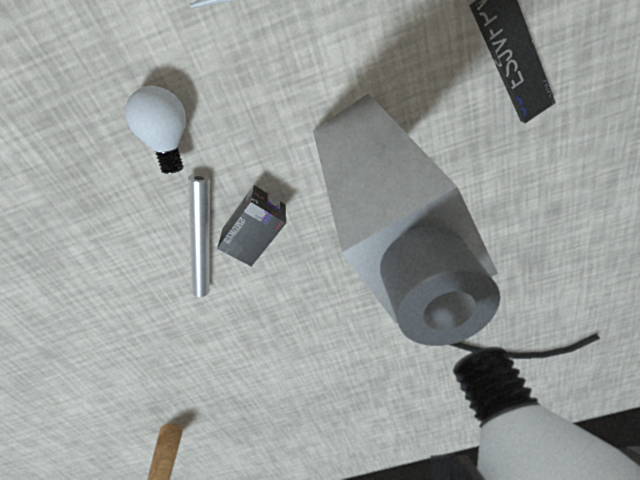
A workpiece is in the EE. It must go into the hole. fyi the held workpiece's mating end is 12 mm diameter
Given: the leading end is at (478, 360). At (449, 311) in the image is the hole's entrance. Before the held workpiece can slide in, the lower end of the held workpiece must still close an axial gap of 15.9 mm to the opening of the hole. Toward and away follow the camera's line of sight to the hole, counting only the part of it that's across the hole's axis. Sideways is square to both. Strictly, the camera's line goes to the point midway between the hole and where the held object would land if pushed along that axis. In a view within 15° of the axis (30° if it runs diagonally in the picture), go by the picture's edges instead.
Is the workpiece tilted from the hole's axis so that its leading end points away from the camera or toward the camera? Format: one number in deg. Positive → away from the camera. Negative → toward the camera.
-14
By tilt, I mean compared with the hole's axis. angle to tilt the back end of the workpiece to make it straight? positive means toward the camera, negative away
+14°
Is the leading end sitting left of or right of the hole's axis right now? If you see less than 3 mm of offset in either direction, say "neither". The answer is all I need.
neither
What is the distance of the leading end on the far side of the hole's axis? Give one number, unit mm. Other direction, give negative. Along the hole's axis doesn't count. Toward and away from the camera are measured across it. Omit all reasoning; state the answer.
-1.3
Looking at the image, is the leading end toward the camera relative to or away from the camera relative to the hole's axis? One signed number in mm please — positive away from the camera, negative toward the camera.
-1.3
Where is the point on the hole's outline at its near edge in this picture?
(440, 295)
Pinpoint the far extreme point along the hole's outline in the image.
(457, 326)
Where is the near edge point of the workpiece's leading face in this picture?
(473, 351)
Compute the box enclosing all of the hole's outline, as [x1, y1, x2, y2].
[423, 291, 475, 330]
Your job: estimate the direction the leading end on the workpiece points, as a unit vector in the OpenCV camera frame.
[-0.21, -0.69, 0.69]
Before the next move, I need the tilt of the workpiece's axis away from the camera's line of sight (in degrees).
71
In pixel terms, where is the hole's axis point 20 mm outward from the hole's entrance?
(487, 381)
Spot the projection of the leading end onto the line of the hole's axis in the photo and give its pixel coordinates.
(478, 364)
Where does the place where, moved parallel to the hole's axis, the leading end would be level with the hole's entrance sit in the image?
(449, 307)
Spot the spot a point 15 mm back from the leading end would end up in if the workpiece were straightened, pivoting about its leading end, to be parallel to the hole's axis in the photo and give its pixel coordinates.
(517, 430)
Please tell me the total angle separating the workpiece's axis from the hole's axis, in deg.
14
